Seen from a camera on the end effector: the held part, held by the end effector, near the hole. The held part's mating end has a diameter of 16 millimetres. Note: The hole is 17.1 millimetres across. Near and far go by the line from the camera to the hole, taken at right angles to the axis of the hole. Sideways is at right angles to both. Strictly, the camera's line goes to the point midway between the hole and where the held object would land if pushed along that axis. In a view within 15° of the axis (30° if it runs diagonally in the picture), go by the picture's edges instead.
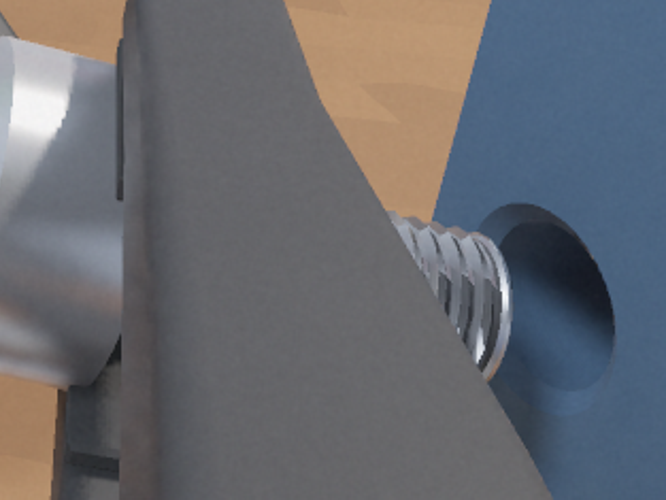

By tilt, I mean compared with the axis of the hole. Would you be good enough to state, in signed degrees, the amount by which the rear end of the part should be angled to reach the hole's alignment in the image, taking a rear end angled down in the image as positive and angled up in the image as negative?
+20°
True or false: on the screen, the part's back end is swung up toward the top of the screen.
True
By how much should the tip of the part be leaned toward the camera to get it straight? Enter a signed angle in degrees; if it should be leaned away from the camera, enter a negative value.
-9°
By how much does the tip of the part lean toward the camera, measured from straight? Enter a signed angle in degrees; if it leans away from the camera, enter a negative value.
9°
